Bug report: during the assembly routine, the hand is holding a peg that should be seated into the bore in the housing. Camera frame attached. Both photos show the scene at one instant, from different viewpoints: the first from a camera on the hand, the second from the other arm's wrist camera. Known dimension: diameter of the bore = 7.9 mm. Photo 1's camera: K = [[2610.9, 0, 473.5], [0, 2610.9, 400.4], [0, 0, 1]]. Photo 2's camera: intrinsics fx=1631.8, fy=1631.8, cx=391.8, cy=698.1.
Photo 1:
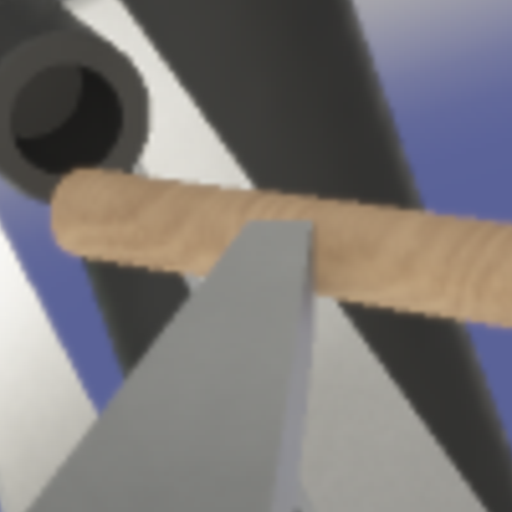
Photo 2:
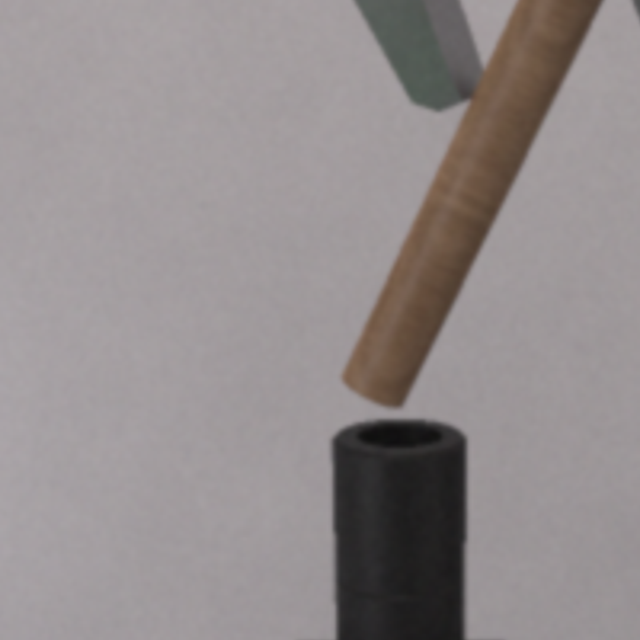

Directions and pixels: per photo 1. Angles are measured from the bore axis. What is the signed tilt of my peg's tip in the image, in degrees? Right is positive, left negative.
-25°
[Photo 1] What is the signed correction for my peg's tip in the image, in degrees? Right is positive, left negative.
25°
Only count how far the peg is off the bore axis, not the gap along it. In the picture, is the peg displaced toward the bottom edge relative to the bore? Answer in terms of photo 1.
Yes
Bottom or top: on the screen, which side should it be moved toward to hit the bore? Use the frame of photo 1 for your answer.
top
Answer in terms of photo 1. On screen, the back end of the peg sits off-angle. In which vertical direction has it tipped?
Up
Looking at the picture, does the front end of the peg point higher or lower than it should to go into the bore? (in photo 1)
lower
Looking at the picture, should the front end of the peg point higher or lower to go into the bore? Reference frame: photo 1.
higher
